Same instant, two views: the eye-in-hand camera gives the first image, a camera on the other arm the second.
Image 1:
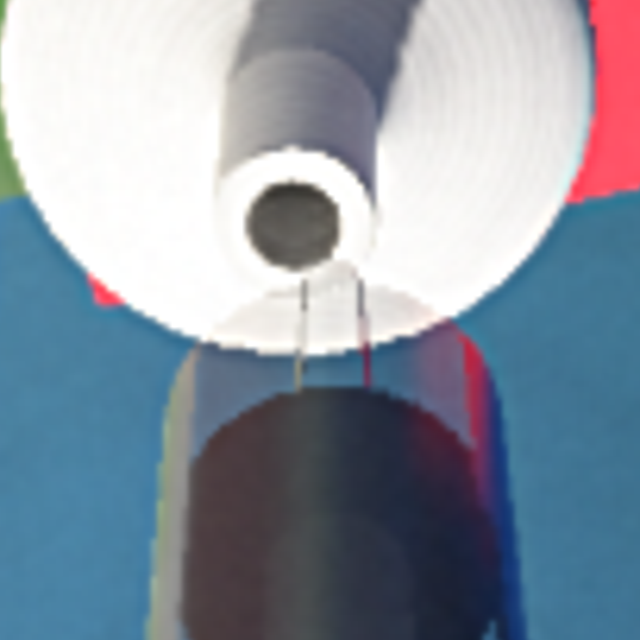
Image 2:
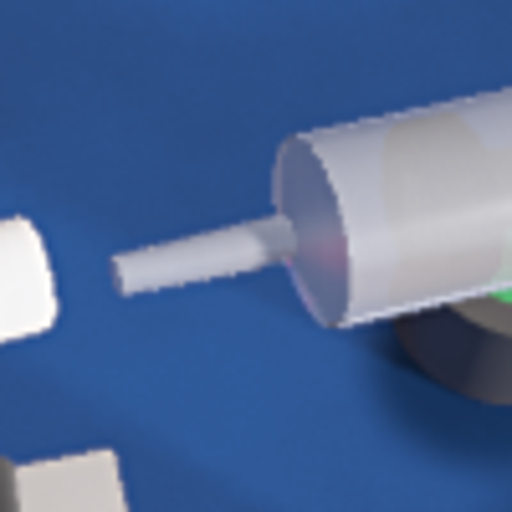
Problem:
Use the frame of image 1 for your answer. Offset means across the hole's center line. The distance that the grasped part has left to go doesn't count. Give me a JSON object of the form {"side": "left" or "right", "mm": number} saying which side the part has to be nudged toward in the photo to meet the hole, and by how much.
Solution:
{"side": "left", "mm": 3.0}
